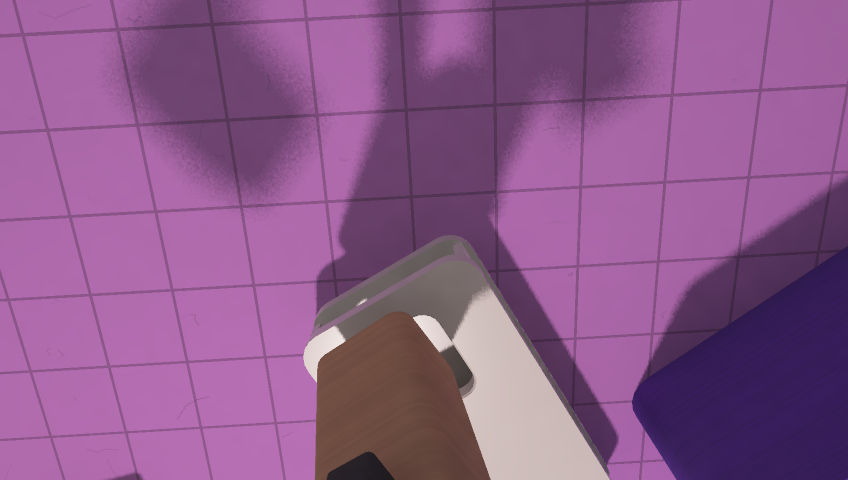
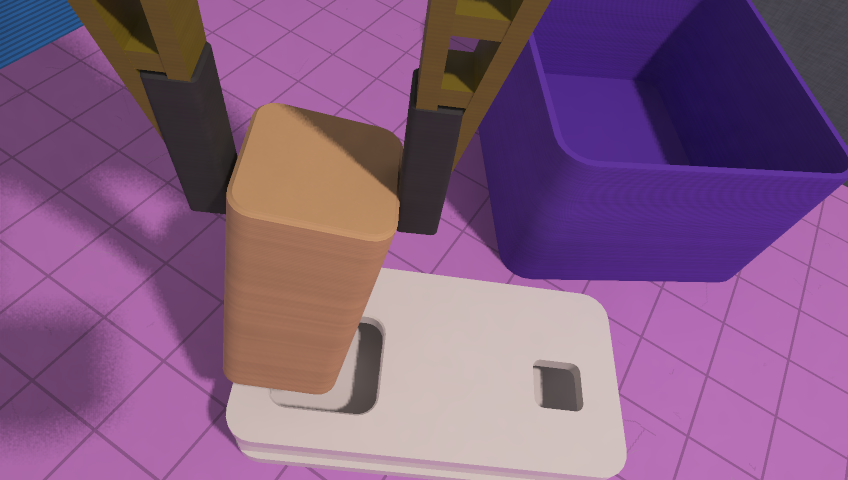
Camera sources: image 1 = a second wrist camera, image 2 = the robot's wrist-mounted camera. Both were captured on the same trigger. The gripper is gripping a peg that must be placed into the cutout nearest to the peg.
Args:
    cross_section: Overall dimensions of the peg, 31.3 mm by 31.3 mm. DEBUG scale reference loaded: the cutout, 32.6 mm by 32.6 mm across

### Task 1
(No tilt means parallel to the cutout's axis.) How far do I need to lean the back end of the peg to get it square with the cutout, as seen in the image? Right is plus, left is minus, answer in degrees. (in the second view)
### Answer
-8°

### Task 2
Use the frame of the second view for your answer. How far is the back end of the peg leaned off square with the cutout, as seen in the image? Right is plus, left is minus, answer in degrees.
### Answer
8°

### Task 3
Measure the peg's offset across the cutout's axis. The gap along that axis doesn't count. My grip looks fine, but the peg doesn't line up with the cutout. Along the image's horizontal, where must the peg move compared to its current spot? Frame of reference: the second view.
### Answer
To the right of it.

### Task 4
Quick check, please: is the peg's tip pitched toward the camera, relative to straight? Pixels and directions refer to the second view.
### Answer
Yes

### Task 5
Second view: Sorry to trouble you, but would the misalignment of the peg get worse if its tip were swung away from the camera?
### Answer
No
